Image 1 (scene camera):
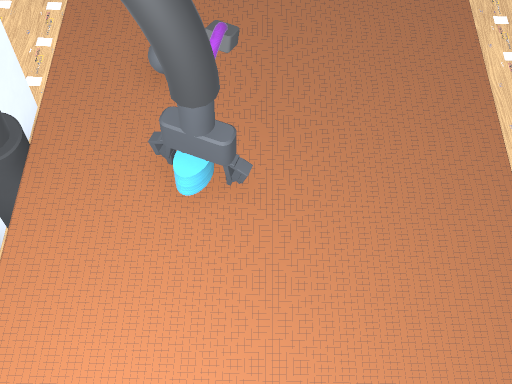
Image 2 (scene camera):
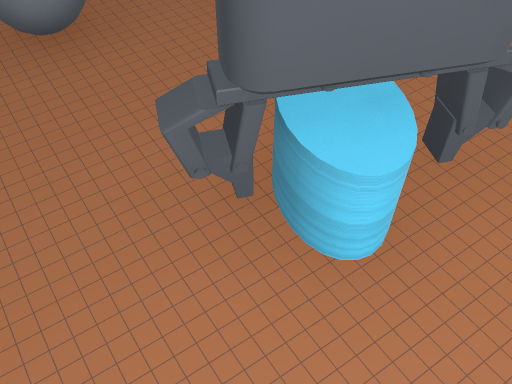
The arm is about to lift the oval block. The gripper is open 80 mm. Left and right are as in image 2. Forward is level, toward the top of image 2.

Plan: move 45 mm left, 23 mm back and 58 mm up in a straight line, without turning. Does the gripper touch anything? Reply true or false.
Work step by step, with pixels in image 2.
Path of the gripper's tip: (342, 166) to (227, 81)
Height above the table: 7 mm to 65 mm
After 39 mm, a finger hits the oval block at (404, 95).
Answer: true
